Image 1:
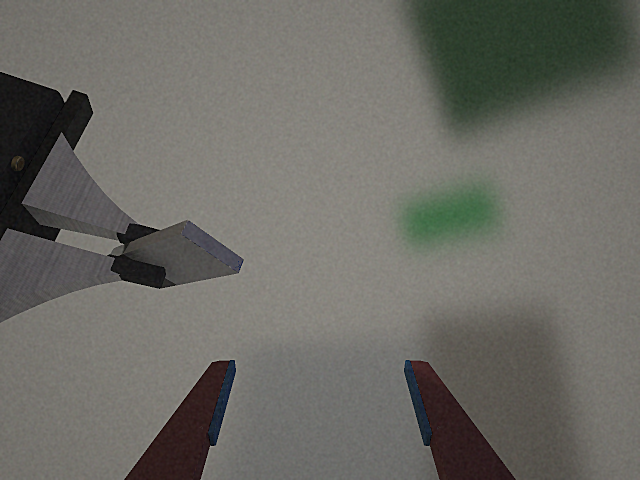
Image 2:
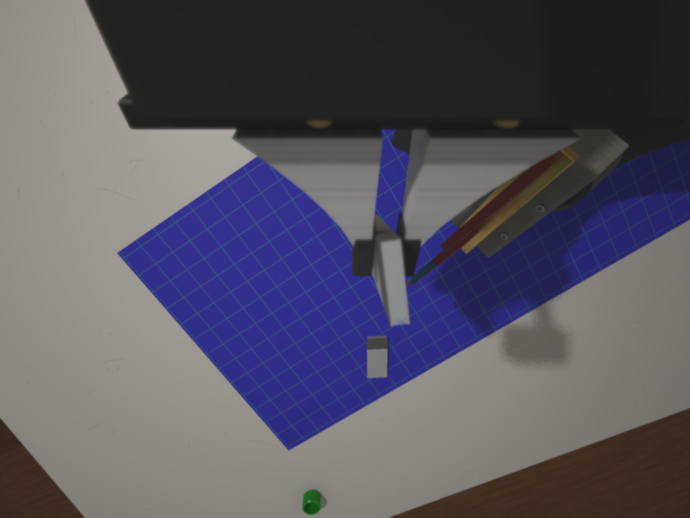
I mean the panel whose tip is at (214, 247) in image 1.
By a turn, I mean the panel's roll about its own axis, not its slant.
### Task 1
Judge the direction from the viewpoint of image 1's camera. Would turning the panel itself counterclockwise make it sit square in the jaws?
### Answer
yes
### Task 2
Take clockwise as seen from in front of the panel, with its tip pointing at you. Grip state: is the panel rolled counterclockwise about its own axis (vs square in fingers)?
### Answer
no
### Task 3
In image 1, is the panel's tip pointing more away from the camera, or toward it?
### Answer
toward
